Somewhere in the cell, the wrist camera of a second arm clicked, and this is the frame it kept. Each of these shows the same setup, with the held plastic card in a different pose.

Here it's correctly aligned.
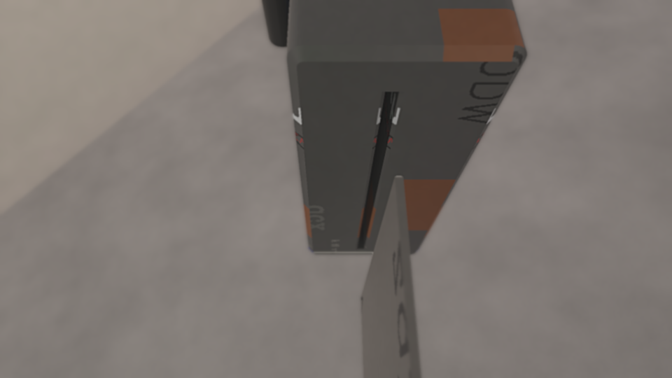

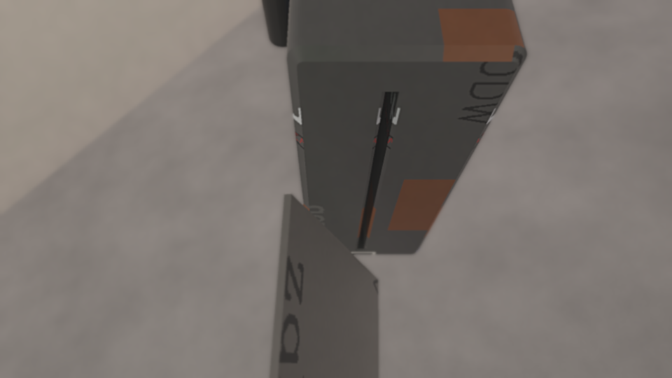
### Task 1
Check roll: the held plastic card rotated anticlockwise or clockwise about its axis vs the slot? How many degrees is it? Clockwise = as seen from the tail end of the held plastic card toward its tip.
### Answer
anticlockwise, 16°
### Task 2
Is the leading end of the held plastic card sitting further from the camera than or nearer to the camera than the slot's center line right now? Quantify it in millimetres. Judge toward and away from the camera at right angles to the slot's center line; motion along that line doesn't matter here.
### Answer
further, 1.3 mm
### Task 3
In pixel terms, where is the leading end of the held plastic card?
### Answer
(347, 249)
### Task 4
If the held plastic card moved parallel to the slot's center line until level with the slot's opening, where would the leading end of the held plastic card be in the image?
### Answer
(346, 202)
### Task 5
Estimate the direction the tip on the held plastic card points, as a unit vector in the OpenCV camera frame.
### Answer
[0.04, -0.93, 0.37]

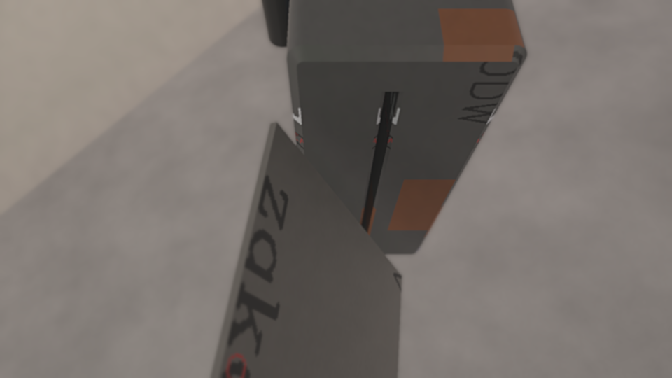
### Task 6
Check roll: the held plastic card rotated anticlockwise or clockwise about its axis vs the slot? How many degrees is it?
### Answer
anticlockwise, 24°
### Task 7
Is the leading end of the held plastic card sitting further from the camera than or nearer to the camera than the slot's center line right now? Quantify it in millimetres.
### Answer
nearer, 2.0 mm
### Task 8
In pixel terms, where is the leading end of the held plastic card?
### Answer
(355, 220)
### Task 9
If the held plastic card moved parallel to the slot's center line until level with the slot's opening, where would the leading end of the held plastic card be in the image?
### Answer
(354, 193)
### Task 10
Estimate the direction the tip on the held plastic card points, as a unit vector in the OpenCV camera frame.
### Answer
[0.13, -0.87, 0.48]

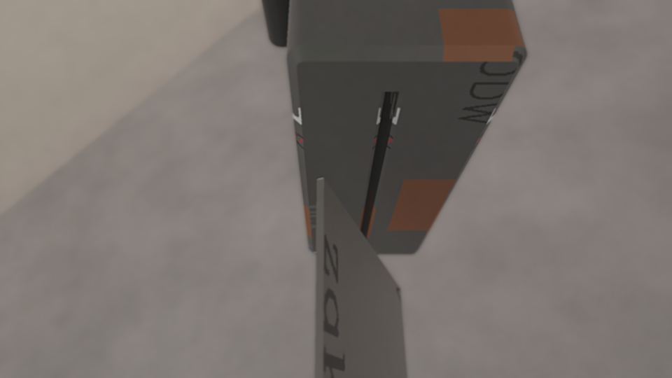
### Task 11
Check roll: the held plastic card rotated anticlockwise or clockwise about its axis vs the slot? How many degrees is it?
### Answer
anticlockwise, 18°
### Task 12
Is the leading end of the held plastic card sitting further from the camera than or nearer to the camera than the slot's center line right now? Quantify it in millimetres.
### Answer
further, 3.9 mm
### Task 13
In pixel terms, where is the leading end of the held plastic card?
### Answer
(371, 249)
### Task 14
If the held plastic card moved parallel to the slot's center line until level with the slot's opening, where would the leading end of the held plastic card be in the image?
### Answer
(369, 207)
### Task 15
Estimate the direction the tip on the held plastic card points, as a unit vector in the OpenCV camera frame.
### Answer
[0.00, -0.89, 0.46]

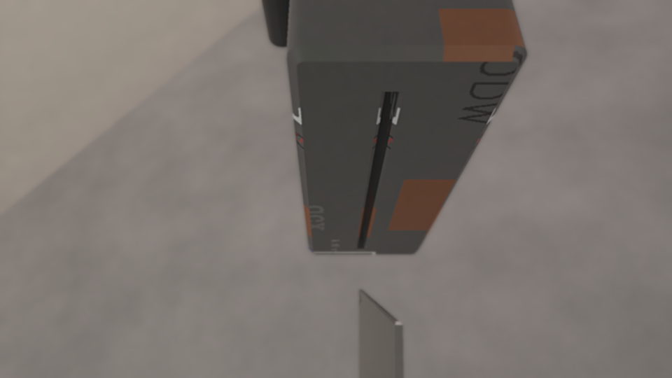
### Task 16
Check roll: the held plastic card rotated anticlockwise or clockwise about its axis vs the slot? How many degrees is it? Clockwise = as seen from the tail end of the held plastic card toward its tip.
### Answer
0°
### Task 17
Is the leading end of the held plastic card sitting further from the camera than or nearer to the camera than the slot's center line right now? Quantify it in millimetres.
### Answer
further, 5.4 mm
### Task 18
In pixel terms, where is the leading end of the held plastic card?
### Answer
(372, 299)
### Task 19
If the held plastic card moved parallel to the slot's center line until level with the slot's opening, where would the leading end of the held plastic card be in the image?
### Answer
(368, 210)
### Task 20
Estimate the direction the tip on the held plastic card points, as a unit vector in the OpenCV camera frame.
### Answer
[0.01, -0.99, 0.16]

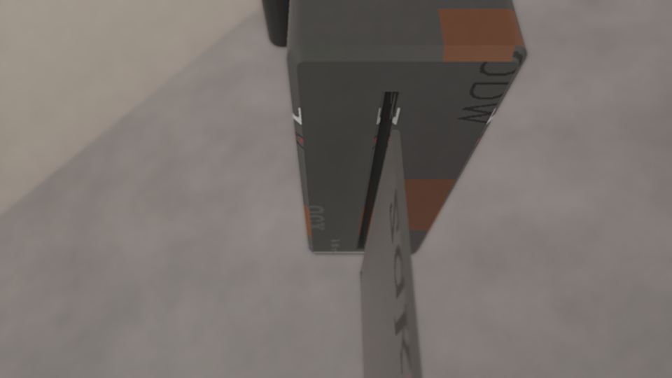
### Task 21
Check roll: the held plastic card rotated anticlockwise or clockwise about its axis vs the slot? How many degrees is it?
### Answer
0°
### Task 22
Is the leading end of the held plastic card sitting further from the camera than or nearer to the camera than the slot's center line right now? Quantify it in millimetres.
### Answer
nearer, 0.3 mm
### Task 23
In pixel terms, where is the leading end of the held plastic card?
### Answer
(372, 224)
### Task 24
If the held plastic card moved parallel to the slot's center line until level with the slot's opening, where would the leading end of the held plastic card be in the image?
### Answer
(371, 197)
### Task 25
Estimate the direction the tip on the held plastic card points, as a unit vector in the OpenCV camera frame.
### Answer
[0.00, -0.89, 0.46]

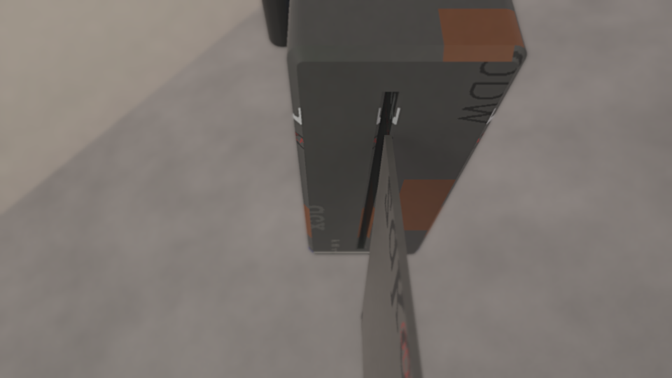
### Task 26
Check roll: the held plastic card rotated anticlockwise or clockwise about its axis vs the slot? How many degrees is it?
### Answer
0°
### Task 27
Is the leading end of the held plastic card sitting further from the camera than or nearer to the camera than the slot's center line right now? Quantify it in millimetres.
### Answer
further, 6.2 mm
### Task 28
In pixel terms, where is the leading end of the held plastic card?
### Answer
(372, 249)
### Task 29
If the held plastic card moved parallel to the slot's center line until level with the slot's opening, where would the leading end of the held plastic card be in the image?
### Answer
(370, 212)
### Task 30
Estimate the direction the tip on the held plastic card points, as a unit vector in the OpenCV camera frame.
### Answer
[0.01, -0.75, 0.67]
